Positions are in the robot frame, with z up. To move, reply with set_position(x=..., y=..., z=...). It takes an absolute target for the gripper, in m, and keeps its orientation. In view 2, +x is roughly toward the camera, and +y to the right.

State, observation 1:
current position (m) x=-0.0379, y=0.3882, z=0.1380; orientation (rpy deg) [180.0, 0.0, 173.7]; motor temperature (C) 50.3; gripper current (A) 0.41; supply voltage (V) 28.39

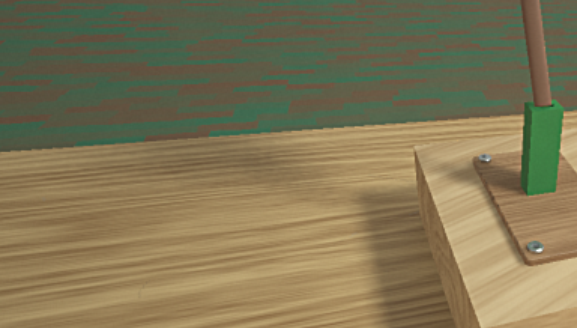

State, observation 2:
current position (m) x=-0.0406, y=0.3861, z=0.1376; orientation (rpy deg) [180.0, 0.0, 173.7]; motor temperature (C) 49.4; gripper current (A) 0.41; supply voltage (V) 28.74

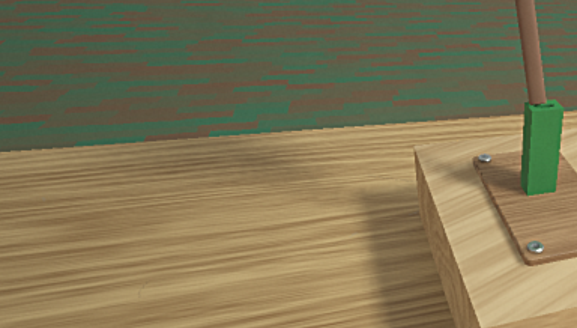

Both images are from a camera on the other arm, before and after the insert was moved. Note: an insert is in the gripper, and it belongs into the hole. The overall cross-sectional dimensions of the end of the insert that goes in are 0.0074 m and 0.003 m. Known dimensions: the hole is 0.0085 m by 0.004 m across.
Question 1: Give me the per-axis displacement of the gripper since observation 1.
x=-0.0027, y=-0.0021, z=-0.0004
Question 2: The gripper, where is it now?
x=-0.0406, y=0.3861, z=0.1376
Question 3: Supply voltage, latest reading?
28.74 V
